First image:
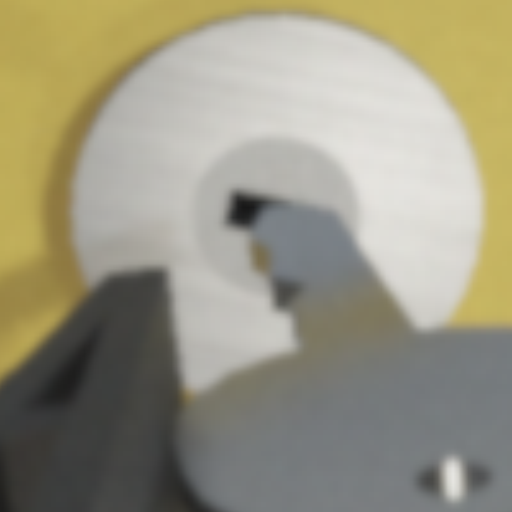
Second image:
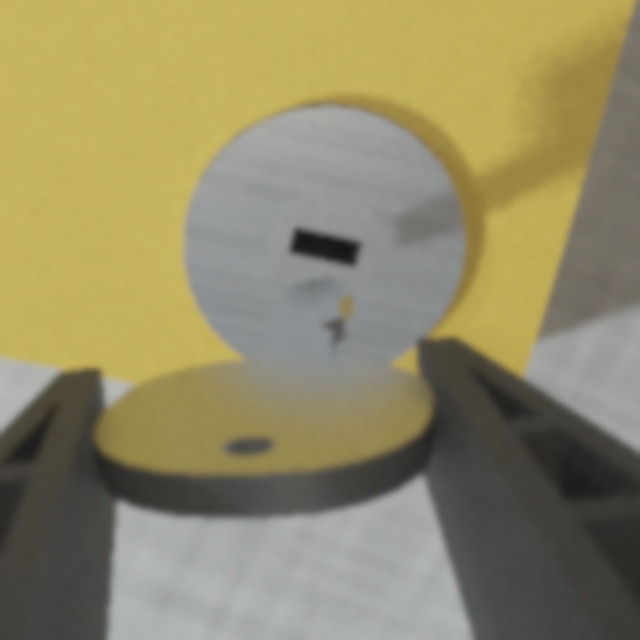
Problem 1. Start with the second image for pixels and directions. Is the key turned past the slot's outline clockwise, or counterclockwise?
counterclockwise
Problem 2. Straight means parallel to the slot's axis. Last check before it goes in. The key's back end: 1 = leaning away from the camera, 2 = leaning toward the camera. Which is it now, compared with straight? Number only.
2
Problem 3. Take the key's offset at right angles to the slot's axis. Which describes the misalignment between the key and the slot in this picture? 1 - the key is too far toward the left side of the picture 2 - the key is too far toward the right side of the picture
1
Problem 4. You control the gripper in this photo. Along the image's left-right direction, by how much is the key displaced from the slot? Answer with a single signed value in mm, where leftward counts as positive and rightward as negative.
+1.3 mm
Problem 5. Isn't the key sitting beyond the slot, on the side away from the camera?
Yes
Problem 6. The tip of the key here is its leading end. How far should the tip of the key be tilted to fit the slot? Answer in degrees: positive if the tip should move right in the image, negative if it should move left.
-11°
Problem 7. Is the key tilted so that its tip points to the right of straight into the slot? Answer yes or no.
yes
